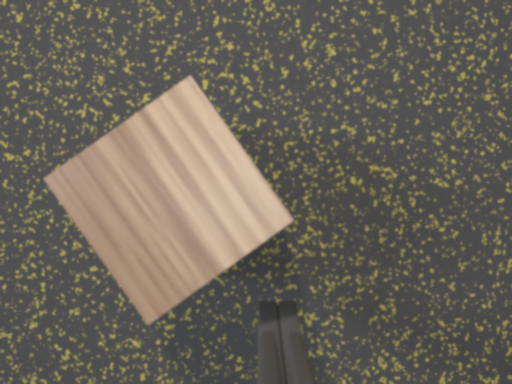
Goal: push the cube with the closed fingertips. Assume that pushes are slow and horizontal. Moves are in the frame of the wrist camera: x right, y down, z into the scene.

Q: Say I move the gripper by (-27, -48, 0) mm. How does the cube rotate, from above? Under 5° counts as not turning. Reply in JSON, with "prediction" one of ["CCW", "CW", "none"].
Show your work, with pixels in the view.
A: The push goes from (276, 312) to (203, 182).
In the view, it goes mostly up.
The center of mass is at (191, 197).
The push's line passes right of the center of mass.
Pushing up, right of the center of mass, turns it counterclockwise.
Answer: {"prediction": "CCW"}

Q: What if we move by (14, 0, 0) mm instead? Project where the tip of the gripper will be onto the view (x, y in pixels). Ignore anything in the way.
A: (314, 312)
